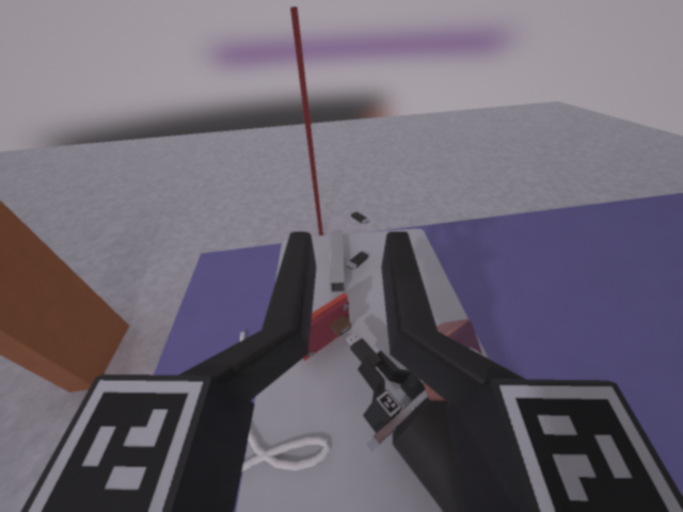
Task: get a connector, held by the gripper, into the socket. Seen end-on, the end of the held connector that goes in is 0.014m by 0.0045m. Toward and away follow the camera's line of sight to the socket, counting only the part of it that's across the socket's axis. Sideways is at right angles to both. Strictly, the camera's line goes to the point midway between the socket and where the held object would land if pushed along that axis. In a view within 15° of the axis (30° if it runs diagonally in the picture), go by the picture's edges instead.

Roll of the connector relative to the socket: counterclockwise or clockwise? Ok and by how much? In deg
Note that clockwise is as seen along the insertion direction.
Unclear from this view: somewhere between 29 deg clockwise and 7 deg counterclockwise. A closer look or another angle would help.

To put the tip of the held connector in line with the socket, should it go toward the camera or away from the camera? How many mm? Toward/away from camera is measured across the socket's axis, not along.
Can't tell exactly from this view: somewhere between 6.0 mm toward and 4.0 mm away. A closer look or another angle would help.
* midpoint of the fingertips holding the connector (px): x=369, y=359
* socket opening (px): x=345, y=330
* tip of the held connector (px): x=350, y=336
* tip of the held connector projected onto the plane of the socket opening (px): x=344, y=330

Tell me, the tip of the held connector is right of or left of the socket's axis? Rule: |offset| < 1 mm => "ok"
ok
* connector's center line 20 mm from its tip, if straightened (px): x=363, y=351
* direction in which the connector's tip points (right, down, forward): [-0.62, -0.56, 0.55]
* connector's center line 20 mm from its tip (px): x=363, y=351
